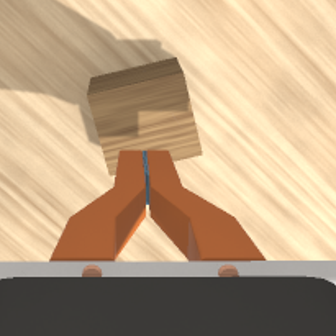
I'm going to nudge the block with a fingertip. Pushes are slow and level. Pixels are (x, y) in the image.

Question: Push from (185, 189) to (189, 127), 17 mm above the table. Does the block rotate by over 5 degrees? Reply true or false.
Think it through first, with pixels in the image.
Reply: In the image, it goes mostly up.
The center of mass is at (144, 114). Projected to the push's height, it's at (144, 119).
The push's line passes right of the center of mass.
Pushing up, right of the center of mass, turns it counterclockwise.
Answer: true
